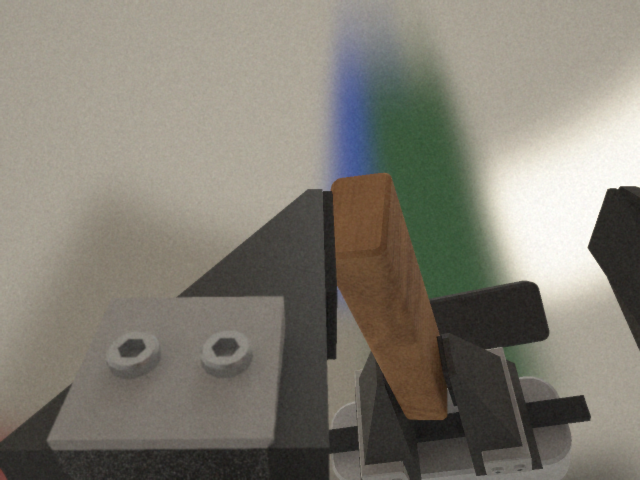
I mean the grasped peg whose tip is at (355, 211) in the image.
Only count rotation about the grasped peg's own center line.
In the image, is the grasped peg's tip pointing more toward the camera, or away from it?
Toward
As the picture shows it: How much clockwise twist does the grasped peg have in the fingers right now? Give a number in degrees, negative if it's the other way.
9
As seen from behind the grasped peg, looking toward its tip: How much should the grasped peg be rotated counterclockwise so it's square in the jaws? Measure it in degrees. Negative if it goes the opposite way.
-9
